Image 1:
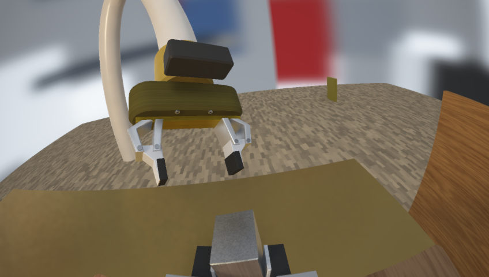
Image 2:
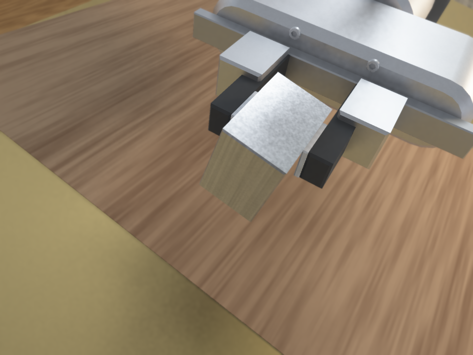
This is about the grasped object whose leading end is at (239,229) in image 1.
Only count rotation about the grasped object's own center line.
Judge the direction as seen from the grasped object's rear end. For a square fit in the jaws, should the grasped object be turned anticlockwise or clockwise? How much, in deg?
clockwise, 12 degrees
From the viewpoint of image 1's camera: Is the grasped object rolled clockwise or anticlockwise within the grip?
anticlockwise
